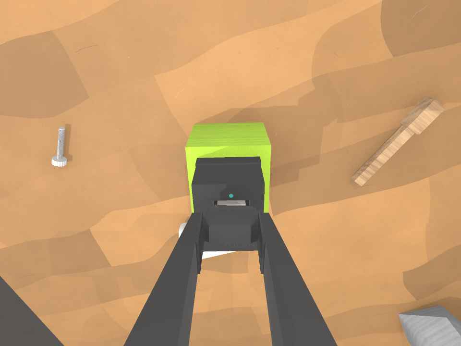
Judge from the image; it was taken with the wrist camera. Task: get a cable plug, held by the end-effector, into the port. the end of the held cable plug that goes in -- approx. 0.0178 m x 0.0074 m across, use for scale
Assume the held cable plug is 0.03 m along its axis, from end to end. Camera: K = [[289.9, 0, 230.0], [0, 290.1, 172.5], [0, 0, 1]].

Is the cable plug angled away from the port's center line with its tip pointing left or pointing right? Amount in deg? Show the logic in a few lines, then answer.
Tip at (231, 212)
30 mm back along its center line: (229, 234)
If it were straight, that would be at (231, 255)
The difference has a component of 2.0 px left
At about 2.54 px/mm, that's 2.0 / 2.54 = 0.8 mm
Its rear end leans asin(0.8 / 30) = 2° that way, so its tip points right
Final answer: right, 2 deg

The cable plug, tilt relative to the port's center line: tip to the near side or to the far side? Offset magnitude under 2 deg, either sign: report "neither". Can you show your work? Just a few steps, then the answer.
Tip at (231, 212)
30 mm back along its center line: (229, 234)
If it were straight, that would be at (231, 255)
The difference has a component of 18.2 px to the near side
At about 2.0 px/mm, that's 18.2 / 2.0 = 9.1 mm
Its rear end leans asin(9.1 / 30) = 18° that way, so its tip points to the far side
Final answer: far side

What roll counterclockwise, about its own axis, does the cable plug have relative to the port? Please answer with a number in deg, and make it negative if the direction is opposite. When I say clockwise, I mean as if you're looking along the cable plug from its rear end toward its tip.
-1
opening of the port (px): (231, 207)
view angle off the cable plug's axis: 17 deg
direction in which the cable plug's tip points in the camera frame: [0.03, -0.15, 0.99]
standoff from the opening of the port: 3.4 mm
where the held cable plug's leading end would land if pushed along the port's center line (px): (231, 208)
